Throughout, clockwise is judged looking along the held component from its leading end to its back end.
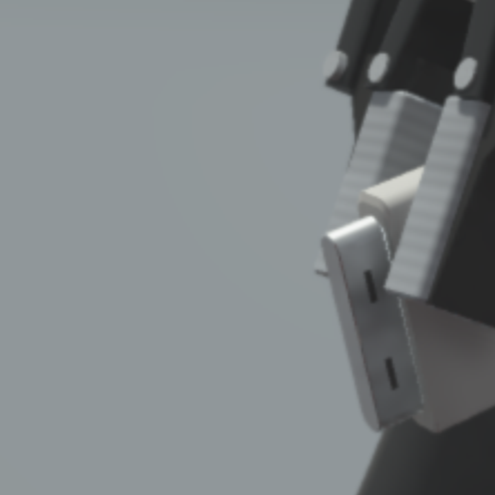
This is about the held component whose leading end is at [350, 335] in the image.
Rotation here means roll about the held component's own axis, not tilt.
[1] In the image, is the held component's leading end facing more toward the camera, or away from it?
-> toward
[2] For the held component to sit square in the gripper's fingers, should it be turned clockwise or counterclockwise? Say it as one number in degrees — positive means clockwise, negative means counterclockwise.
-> -6
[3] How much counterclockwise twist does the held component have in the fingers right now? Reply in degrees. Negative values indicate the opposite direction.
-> -6
